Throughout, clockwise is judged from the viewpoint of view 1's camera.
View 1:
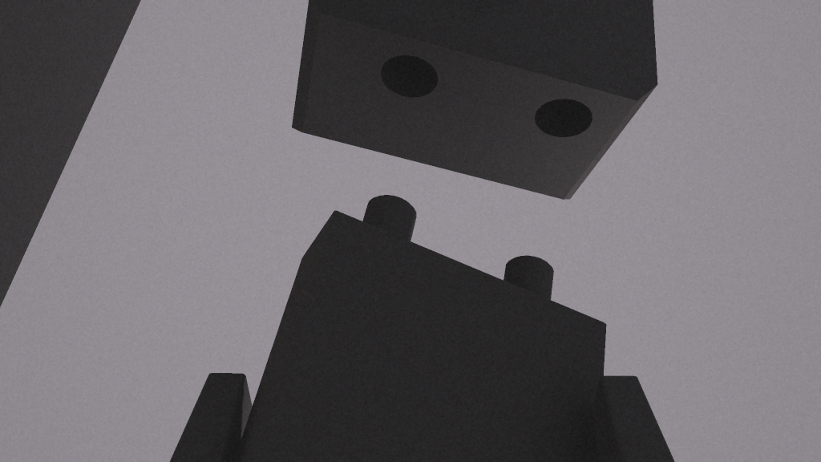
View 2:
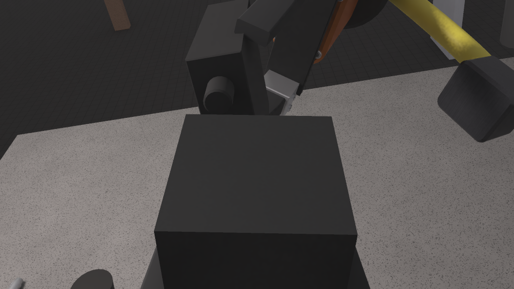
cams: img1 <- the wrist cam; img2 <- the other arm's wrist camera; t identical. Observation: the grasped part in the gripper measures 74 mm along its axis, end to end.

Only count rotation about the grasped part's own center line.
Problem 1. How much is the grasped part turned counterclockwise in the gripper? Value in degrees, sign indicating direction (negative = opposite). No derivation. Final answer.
-25
